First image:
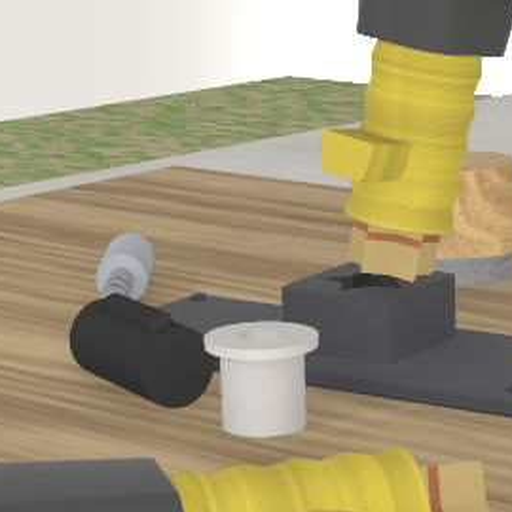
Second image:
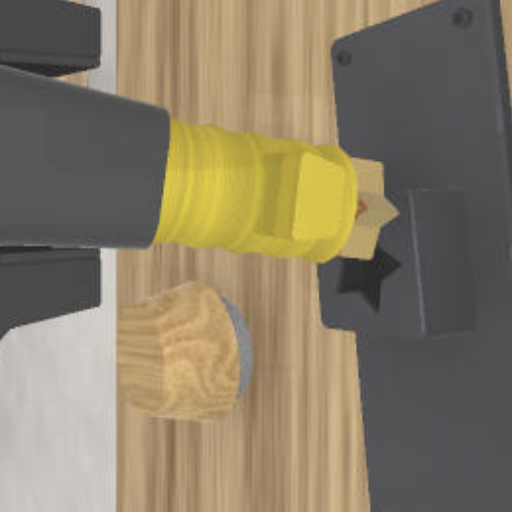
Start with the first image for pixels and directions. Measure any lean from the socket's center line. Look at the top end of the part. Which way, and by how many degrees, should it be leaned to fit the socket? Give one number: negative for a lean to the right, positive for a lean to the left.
+11°
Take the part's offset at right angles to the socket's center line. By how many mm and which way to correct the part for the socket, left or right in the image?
4.3 mm left
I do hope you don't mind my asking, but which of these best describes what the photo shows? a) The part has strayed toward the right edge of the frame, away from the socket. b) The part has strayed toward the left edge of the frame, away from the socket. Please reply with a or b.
a
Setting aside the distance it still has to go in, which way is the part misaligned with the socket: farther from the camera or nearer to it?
Nearer
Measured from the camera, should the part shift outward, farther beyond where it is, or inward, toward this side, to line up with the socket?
Outward
